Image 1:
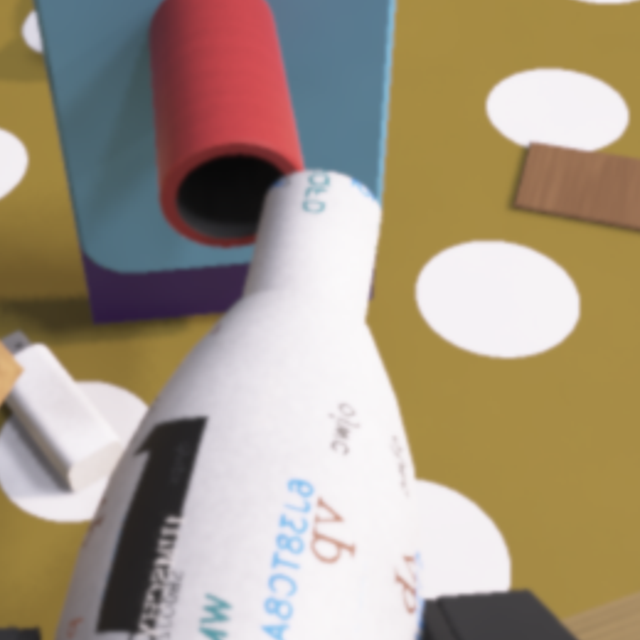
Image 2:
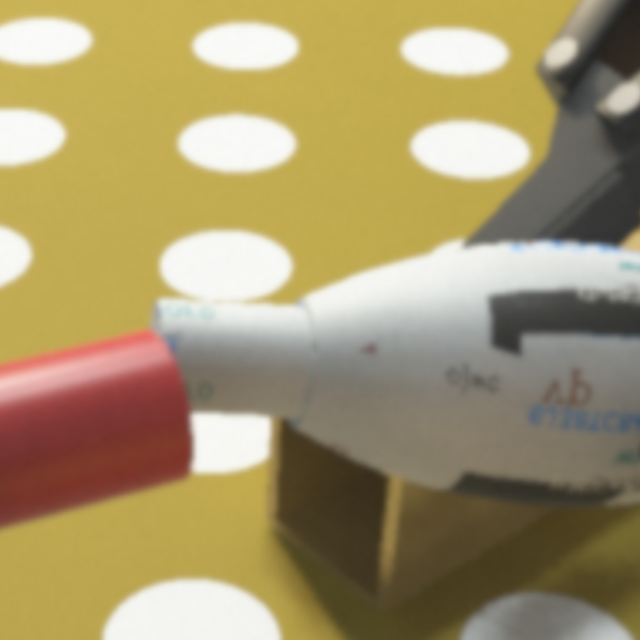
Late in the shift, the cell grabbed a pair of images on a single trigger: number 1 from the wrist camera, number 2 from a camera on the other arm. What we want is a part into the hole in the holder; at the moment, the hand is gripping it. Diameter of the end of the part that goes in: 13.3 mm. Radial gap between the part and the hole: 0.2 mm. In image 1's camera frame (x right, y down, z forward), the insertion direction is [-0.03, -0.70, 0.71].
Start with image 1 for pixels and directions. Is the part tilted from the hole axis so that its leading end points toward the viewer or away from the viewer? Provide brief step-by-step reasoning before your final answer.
If it were straight, the part would be seen about 44° from end-on
It's seen about 51° from end-on
Its back end leans 51 - 44 = 7° away from the viewer, so its leading end points toward the viewer
=> toward

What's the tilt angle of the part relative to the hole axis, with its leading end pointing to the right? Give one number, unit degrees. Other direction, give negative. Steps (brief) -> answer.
Leading end at (323, 206)
30 mm back along its center line: (278, 433)
If it were straight, that would be at (367, 413)
The difference has a component of 90.6 px to the left
At about 10.1 px/mm, that's 90.6 / 10.1 = 9.0 mm
Its back end leans asin(9.0 / 30) = 17° that way, so its leading end points to the right
=> 17

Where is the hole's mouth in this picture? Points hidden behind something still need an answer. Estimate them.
(233, 197)

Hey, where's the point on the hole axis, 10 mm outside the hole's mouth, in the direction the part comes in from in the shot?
(240, 257)

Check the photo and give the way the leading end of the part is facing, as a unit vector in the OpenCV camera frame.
[0.24, -0.79, 0.57]

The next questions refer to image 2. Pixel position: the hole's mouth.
(167, 405)

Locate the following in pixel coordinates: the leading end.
(154, 355)

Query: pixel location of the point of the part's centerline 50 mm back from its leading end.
(549, 376)

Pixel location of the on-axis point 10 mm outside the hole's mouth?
(247, 385)

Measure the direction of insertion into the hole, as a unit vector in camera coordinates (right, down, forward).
[-0.92, 0.28, -0.28]

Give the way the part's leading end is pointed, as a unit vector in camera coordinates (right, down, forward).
[-0.98, -0.02, -0.18]

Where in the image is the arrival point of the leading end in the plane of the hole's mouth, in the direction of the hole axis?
(134, 360)

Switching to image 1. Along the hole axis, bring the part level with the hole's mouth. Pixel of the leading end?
(319, 192)

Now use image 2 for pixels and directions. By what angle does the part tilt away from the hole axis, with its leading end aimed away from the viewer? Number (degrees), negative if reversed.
9

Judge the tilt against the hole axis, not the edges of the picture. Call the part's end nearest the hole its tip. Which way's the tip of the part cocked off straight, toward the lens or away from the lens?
Away

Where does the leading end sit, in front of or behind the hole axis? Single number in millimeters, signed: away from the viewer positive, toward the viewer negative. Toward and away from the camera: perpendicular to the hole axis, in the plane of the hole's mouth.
8.4
